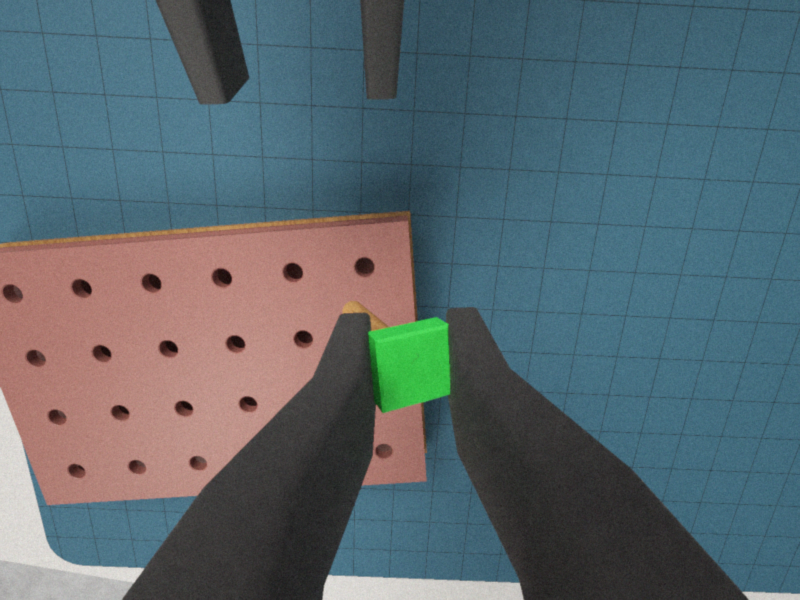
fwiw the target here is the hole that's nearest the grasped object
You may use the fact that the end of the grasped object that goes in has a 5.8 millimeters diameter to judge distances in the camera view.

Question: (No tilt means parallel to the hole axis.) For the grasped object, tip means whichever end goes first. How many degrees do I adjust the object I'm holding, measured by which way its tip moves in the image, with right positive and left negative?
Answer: 22.1°
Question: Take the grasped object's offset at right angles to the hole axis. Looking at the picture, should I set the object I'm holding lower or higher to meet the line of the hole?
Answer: higher
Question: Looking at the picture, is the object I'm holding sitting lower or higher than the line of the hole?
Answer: lower
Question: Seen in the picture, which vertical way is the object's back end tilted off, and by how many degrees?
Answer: Up, 2.7°
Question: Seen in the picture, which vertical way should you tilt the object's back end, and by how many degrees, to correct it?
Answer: Down, 2.7°
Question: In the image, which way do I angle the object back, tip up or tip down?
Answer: Tip up
